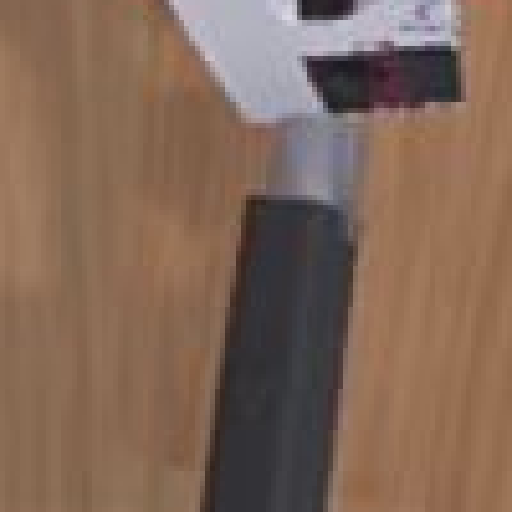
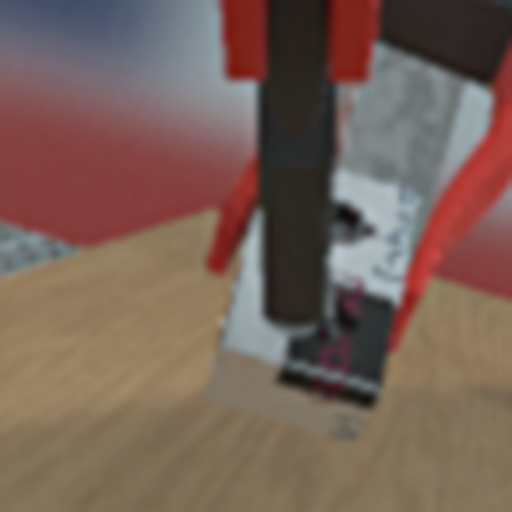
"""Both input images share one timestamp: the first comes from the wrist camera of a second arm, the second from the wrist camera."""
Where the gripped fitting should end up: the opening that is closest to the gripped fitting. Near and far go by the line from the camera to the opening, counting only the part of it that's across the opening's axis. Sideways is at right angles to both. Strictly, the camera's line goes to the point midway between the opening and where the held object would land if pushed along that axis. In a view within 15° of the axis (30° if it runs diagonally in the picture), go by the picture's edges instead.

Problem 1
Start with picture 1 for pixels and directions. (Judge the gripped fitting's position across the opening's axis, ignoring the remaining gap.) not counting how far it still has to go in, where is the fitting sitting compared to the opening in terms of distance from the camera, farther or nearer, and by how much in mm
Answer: farther, 4 mm
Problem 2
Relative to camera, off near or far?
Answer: Far
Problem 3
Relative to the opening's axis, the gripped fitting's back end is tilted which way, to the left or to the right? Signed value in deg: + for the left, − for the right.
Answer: +9.3
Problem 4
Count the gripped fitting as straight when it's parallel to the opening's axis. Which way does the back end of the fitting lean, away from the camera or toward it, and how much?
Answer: Away from the camera, 7.9 degrees.
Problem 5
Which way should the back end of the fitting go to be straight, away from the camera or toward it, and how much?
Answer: Toward the camera, 7.9 degrees.
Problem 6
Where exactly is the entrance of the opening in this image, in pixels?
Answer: (349, 78)
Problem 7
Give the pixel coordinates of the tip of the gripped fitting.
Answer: (315, 124)
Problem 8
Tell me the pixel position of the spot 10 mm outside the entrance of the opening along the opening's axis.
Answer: (353, 167)
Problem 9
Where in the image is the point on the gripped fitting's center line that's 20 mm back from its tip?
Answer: (291, 310)
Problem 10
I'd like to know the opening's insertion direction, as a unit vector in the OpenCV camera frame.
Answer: [-0.03, -0.92, 0.39]
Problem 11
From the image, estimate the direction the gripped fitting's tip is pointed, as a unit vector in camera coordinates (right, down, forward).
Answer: [0.13, -0.96, 0.25]
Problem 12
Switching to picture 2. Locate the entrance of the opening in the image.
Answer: (321, 313)
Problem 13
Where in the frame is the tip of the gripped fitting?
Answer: (294, 311)
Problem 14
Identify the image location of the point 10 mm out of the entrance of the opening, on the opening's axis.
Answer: (336, 280)
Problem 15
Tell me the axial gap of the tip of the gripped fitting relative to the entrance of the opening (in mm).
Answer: 4
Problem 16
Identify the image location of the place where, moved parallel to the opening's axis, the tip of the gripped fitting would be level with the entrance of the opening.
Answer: (289, 323)
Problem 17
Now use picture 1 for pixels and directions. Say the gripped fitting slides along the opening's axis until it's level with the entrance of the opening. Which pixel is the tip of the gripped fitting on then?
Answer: (314, 94)
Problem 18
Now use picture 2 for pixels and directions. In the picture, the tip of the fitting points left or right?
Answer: right
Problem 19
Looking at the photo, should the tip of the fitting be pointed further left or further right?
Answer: It should be pointed further left.
